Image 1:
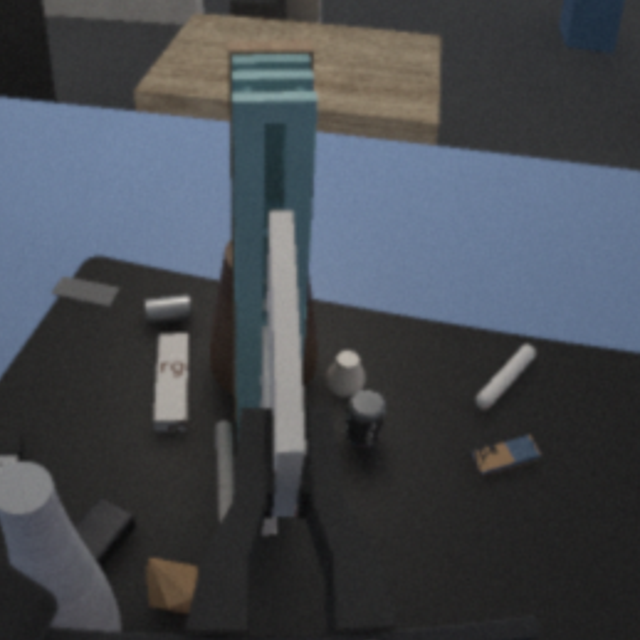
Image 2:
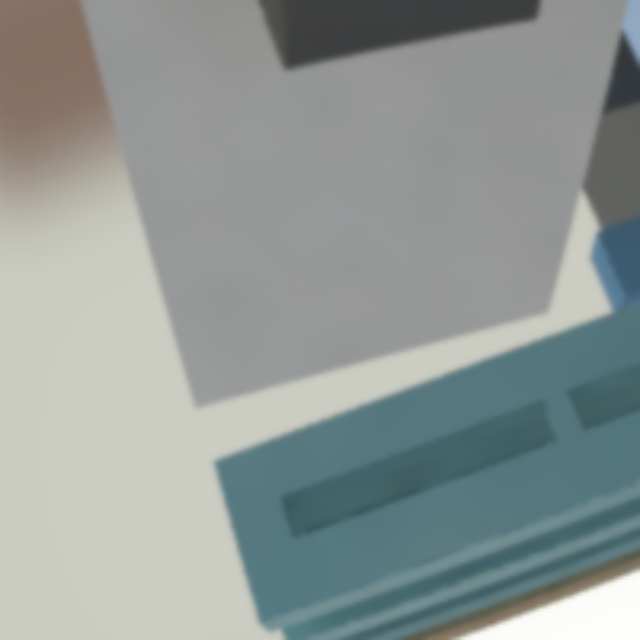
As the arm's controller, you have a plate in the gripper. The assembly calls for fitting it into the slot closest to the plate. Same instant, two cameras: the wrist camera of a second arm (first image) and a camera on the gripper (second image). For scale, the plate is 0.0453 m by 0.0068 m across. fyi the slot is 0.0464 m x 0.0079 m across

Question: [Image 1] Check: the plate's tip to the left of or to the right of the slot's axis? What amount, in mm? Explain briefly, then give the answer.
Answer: Tip at [279, 257], slot at [274, 178]
Gap along the axis ≈ 46.3 mm
Pushed straight in, it lands at [273, 177]
Its miss has a component of 1.1 px to the left
Scale that way ≈ 2.69 px/mm
Offset = 1.1 / 2.69 = 0.4 mm
Answer: 0.4 mm left
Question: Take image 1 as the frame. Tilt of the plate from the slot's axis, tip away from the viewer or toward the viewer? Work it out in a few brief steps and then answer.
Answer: If it were straight, the plate would be seen about 40° from end-on
It's seen about 51° from end-on
Its tail end leans 51 - 40 = 11° away from the viewer, so its tip points toward the viewer
Answer: toward
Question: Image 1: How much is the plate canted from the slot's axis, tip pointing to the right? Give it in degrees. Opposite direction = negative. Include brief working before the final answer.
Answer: Tip at [279, 257]
50 mm back along its center line: [283, 393]
If it were straight, that would be at [286, 373]
The difference has a component of 3.5 px to the left
At about 3.59 px/mm, that's 3.5 / 3.59 = 1.0 mm
Its tail end leans asin(1.0 / 50) = 1° that way, so its tip points to the right
Answer: 1
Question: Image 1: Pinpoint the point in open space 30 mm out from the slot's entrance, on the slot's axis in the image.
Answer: [278, 227]
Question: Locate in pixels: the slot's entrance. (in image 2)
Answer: [419, 468]
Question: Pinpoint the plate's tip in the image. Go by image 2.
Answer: [368, 336]
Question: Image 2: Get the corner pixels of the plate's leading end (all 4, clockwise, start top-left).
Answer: [182, 362], [528, 271], [548, 313], [195, 409]
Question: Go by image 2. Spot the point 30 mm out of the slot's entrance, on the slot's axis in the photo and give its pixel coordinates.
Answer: [389, 389]
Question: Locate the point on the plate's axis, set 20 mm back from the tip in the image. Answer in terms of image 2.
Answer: [368, 240]
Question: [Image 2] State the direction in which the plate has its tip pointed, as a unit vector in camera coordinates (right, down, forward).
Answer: [0.00, 0.43, 0.90]
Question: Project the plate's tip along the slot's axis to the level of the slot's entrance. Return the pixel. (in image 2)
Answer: [419, 471]
